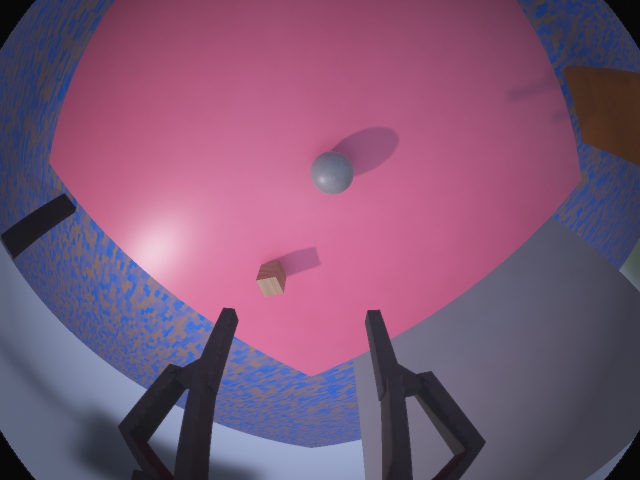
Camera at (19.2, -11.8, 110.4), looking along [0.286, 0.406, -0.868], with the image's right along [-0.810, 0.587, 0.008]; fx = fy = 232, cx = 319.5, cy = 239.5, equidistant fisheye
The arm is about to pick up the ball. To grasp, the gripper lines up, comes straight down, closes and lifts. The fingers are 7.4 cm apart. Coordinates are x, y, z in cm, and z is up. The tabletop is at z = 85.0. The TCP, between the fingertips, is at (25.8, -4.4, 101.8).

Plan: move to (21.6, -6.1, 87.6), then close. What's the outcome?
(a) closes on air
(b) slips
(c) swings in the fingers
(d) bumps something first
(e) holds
e

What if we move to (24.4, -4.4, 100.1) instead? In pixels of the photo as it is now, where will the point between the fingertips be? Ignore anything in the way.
(320, 286)

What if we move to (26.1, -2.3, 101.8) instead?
(318, 337)

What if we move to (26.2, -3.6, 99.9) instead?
(304, 303)

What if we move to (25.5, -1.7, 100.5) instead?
(331, 322)

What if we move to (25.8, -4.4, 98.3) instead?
(303, 277)

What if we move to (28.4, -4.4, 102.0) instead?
(267, 334)

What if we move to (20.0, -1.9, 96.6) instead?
(389, 247)

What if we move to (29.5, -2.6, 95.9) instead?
(284, 292)
